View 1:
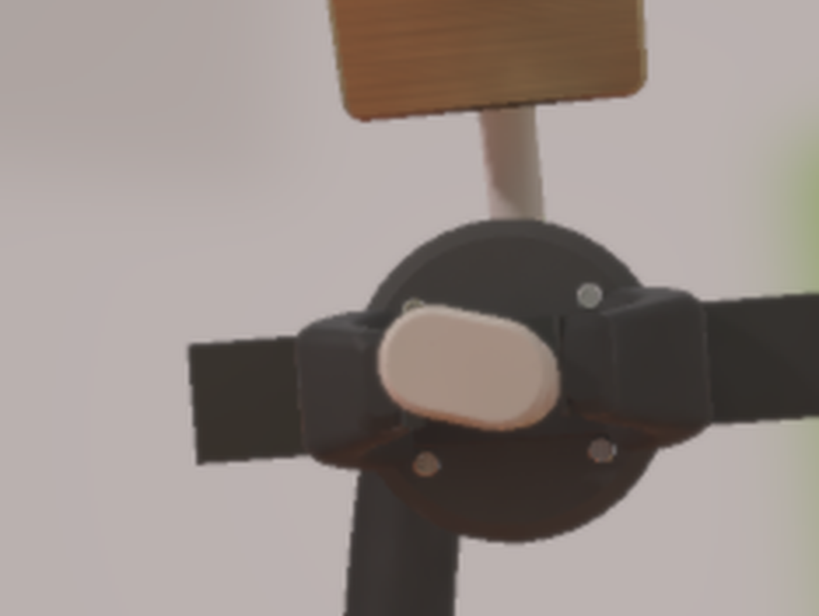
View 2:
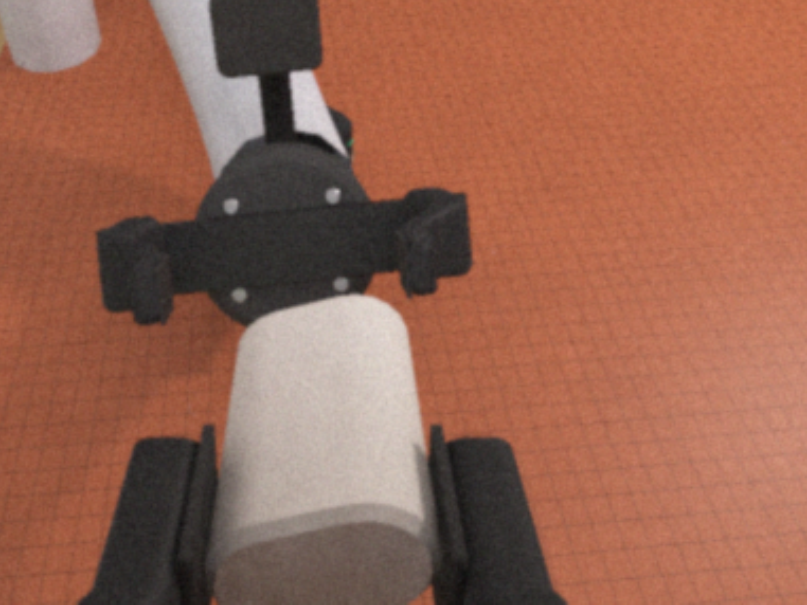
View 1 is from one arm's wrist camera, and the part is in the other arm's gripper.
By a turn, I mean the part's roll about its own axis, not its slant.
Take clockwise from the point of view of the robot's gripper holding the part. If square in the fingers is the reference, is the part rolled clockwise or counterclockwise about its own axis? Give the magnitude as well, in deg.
16.3° counterclockwise
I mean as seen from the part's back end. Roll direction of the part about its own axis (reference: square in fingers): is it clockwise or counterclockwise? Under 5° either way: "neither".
Counterclockwise
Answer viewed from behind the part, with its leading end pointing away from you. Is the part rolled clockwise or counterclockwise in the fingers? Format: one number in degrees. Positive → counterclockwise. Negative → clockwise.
16.3
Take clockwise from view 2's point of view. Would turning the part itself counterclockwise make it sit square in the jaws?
No
